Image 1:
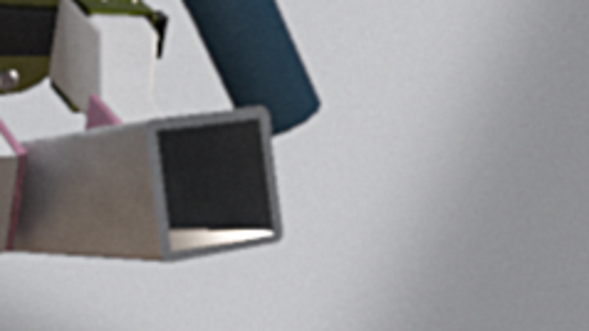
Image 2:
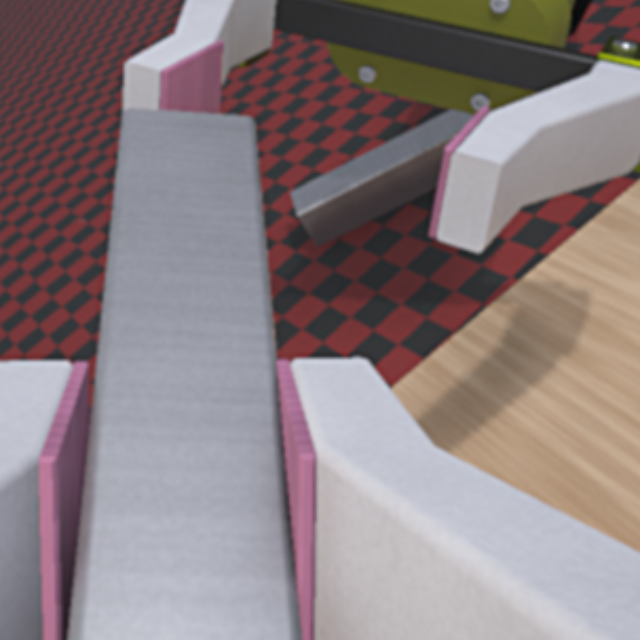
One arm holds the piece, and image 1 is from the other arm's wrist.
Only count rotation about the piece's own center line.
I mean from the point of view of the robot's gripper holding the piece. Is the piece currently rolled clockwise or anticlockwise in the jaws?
Clockwise
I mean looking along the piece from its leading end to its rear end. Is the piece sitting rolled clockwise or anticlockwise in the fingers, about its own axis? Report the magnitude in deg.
Anticlockwise, 5.1°
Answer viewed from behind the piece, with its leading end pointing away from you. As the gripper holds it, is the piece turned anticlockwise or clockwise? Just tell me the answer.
Clockwise
